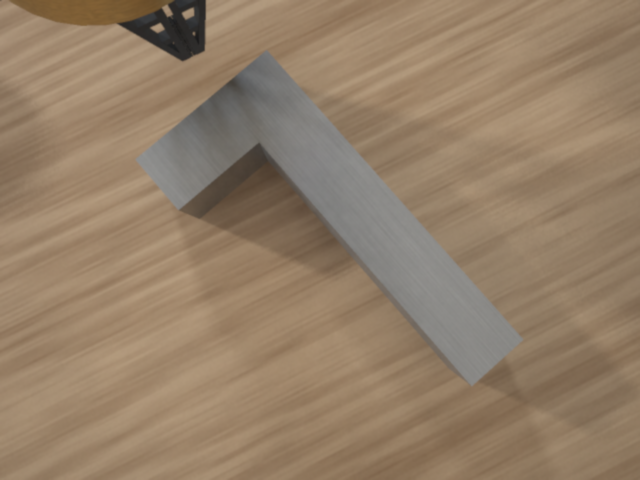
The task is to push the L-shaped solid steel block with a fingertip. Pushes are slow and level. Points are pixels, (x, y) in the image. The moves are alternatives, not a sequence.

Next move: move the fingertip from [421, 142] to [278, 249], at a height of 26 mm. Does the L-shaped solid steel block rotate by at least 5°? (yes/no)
yes

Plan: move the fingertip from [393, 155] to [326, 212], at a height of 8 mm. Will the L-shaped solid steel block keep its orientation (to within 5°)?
Yes.

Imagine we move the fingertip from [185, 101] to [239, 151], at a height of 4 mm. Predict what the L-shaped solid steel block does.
It slides along with almost no turn.

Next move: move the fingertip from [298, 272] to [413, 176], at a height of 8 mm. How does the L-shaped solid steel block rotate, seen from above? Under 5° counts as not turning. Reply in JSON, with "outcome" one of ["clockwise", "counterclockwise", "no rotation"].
{"outcome": "counterclockwise"}

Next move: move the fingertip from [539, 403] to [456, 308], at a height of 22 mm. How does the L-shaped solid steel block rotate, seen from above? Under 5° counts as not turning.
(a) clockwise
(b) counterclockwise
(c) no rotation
c

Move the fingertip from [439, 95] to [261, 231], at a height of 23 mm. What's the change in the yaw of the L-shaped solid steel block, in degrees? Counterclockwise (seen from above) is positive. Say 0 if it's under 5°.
33
